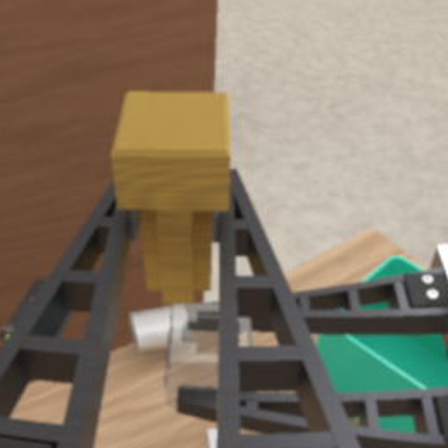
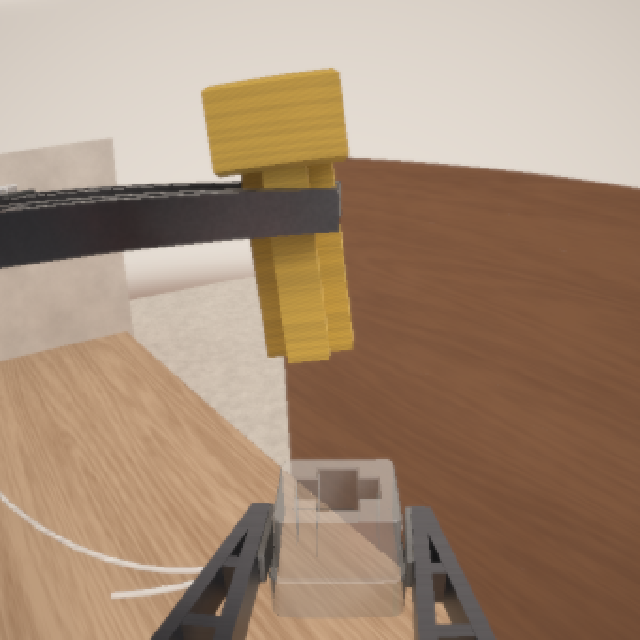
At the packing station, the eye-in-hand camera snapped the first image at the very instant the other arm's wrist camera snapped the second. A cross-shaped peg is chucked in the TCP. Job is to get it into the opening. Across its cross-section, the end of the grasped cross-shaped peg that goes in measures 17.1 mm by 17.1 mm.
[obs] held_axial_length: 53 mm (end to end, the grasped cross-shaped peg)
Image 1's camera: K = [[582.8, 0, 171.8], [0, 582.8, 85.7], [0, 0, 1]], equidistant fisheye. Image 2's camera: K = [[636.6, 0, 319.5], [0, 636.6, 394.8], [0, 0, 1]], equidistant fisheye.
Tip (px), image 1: (179, 279)
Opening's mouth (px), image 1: (210, 331)
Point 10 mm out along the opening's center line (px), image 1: (211, 310)
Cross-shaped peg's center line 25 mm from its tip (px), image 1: (177, 214)
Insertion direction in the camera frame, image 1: [0.02, 0.90, 0.43]
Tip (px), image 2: (311, 347)
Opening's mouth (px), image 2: (337, 487)
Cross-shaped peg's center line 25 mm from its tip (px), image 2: (295, 225)
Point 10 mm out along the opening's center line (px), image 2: (336, 445)
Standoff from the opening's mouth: 27.8 mm
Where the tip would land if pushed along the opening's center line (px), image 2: (315, 467)
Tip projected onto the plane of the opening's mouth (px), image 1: (181, 343)
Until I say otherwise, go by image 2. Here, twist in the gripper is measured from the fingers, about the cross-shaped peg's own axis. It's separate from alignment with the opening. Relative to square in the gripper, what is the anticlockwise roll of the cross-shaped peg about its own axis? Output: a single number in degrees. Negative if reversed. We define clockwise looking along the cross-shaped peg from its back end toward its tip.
0
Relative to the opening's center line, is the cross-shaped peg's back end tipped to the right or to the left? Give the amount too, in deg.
6° left
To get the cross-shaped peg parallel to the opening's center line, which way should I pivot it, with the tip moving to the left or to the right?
Left
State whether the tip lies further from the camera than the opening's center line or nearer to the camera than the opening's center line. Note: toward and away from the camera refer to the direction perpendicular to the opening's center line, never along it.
Further
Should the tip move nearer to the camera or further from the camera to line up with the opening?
Nearer
